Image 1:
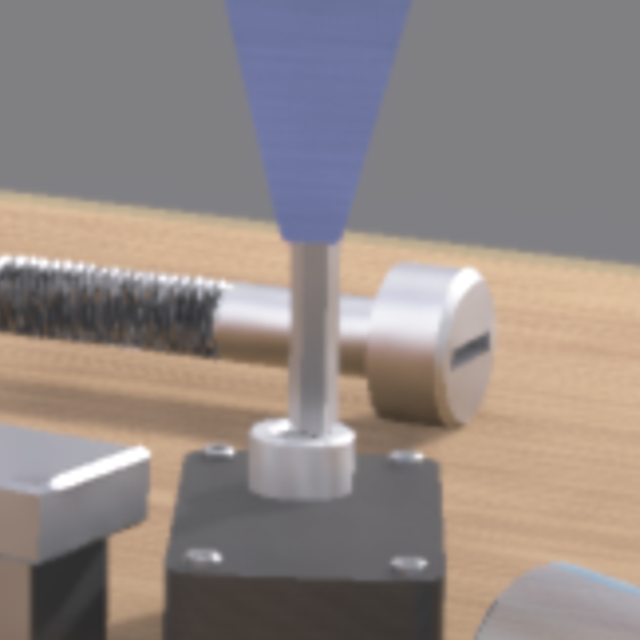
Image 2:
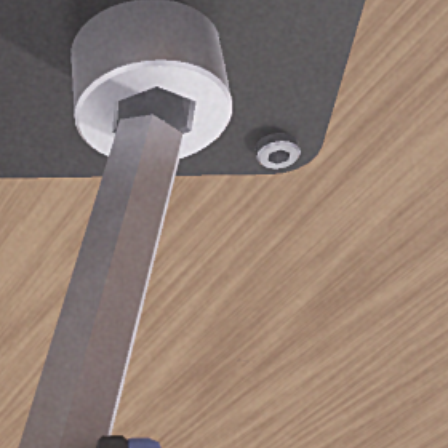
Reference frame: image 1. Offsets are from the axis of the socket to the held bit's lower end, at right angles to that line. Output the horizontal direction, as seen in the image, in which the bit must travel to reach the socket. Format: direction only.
left
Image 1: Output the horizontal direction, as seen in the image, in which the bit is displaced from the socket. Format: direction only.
right
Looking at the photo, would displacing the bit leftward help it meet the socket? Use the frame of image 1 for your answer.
Yes
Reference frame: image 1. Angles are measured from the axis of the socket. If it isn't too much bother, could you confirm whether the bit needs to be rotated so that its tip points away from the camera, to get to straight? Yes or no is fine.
No
